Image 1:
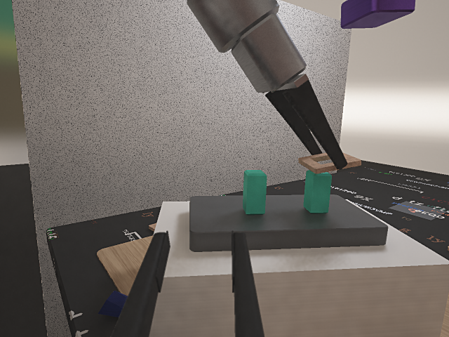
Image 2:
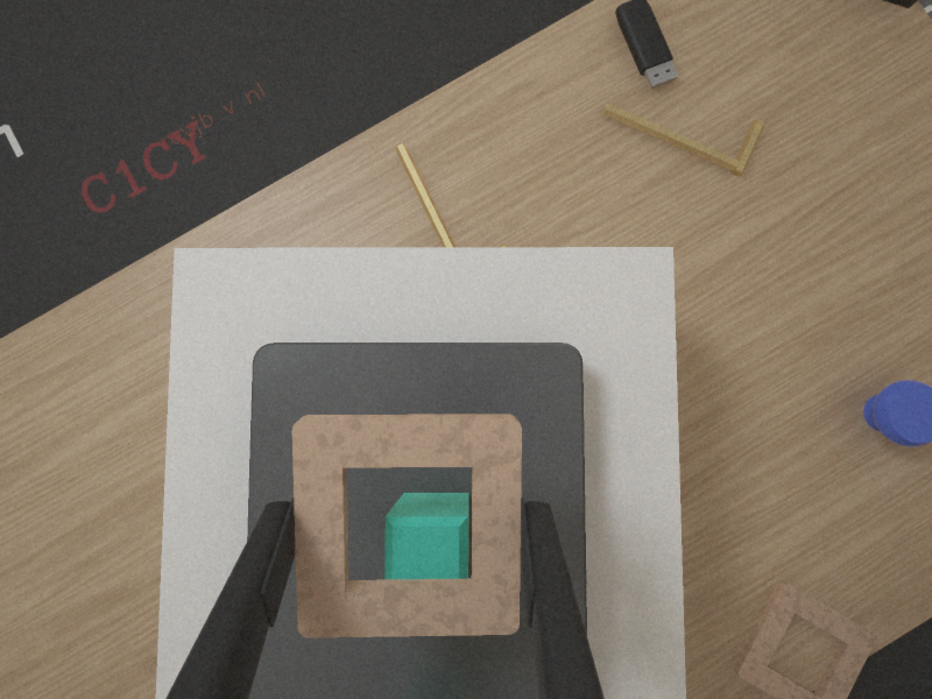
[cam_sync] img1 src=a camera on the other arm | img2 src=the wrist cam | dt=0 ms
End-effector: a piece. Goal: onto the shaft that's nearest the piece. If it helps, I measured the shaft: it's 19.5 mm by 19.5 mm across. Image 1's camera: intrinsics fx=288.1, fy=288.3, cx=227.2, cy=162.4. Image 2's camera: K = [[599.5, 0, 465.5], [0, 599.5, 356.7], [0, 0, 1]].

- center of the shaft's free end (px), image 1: (318, 171)
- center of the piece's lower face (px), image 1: (327, 163)
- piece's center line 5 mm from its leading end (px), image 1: (327, 159)
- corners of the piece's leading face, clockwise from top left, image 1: (298, 162), (338, 155), (362, 165), (315, 174)
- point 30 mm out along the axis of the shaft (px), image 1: (321, 143)
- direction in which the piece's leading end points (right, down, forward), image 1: [0.15, 0.95, 0.25]
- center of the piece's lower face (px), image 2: (410, 520)
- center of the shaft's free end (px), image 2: (425, 560)
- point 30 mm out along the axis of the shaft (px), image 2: (413, 603)
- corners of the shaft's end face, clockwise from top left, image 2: (392, 526), (459, 526), (459, 595), (391, 595)
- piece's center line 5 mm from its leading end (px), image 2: (408, 529)
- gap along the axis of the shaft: 8 mm
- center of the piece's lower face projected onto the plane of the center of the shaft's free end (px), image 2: (413, 514)
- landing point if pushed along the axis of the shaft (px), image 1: (327, 171)
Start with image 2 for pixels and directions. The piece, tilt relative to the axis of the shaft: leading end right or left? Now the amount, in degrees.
2° left
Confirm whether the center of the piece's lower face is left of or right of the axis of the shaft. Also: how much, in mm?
3 mm left
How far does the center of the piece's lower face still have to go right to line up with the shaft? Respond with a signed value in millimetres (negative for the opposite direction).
3
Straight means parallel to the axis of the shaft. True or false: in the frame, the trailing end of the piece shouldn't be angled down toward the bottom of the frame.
True
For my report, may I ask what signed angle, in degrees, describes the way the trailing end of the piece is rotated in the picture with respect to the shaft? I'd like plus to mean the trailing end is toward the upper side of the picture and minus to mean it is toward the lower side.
-11°
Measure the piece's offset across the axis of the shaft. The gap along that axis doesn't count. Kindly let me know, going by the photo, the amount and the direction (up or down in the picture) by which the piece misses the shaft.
Up, 11 mm
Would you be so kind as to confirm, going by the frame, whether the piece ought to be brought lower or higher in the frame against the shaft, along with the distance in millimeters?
Lower, 11 mm
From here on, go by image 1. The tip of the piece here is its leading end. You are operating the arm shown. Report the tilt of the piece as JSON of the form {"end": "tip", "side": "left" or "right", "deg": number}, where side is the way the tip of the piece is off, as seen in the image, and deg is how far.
{"end": "tip", "side": "right", "deg": 9}
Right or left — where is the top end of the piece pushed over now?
It is pushed over to the left.
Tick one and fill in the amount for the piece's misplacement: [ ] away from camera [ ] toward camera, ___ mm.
Away from camera, 7 mm
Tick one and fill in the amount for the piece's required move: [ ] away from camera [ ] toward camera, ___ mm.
Toward camera, 7 mm
